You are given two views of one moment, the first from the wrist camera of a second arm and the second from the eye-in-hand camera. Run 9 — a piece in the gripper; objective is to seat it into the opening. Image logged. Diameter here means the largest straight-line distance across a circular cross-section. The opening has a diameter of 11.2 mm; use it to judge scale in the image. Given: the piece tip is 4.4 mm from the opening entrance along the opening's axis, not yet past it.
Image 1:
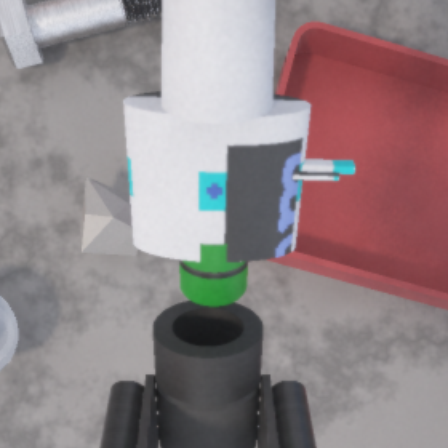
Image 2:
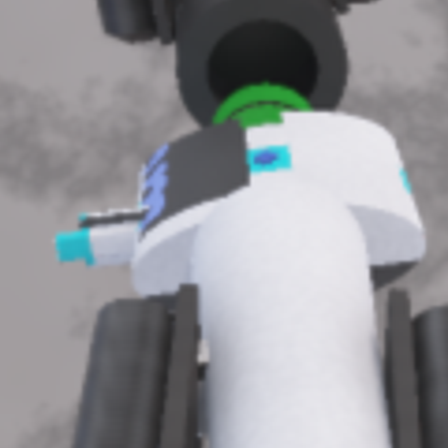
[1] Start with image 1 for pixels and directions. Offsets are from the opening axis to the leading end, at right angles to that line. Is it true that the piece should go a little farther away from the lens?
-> No

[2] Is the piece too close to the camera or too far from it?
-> Too far

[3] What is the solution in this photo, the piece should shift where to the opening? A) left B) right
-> A

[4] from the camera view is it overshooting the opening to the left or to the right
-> to the right

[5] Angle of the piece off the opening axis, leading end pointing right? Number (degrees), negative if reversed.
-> -1

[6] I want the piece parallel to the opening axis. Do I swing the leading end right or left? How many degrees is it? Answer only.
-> Right, 1 degree

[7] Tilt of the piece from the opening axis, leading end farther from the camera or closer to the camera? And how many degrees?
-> Farther, 6 degrees

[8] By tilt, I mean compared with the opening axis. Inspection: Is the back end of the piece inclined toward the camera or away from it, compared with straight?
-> The back end is inclined 6° toward the camera.
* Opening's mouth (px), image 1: (208,326)
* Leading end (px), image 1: (213,287)
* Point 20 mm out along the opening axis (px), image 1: (208,204)
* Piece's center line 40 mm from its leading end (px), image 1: (218,9)
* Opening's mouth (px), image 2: (262,71)
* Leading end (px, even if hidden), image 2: (264,133)
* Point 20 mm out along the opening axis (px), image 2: (277,164)
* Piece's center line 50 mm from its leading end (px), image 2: (293,393)
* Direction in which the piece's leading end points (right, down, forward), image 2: [-0.06, -0.41, 0.91]
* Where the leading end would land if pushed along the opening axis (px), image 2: (262,114)
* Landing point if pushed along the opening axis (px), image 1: (213,311)

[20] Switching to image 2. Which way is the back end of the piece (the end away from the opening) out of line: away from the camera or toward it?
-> Toward it

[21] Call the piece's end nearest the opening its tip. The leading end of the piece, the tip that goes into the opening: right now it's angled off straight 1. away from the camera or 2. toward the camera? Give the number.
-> 1

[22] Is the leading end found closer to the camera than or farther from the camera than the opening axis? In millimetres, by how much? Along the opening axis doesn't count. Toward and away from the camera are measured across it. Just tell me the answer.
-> Farther, 5 mm

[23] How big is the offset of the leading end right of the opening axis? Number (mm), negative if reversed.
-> -1

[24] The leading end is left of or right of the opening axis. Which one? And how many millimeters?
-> Left, 1 mm
